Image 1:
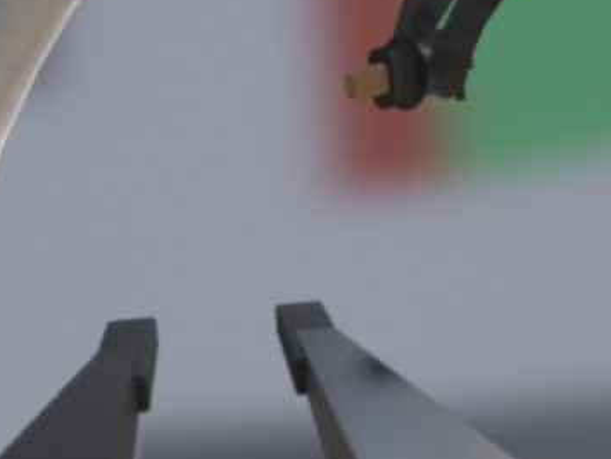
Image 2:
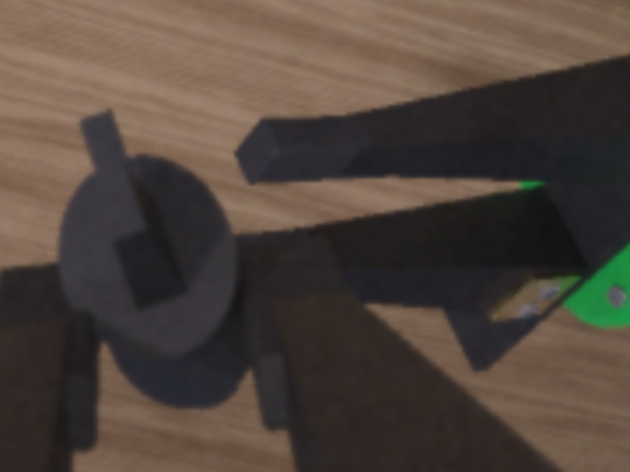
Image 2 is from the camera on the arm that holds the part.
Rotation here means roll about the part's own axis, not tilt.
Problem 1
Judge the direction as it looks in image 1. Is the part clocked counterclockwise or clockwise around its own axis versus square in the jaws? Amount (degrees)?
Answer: Clockwise, 12.9°
